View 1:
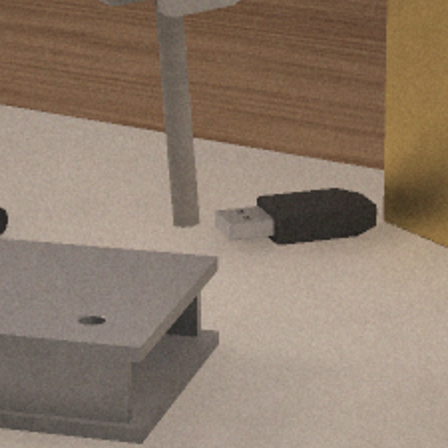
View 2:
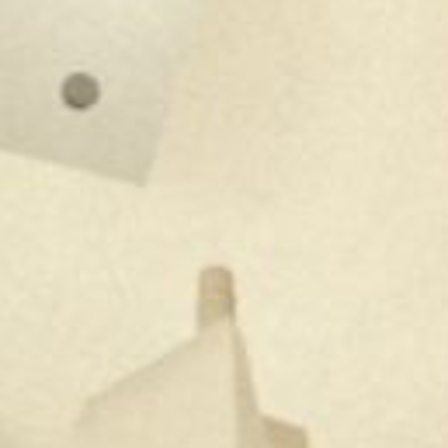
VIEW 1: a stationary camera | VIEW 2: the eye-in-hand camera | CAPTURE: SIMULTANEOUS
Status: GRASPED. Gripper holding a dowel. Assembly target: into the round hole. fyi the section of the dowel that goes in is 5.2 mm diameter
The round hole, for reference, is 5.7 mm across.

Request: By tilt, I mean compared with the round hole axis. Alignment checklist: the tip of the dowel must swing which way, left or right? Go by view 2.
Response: left

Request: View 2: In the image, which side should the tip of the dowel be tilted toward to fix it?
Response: Left

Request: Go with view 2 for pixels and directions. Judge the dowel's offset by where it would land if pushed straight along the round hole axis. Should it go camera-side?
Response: Yes.

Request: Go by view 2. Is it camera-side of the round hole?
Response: No.

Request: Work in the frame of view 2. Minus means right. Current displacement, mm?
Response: -19.7 mm
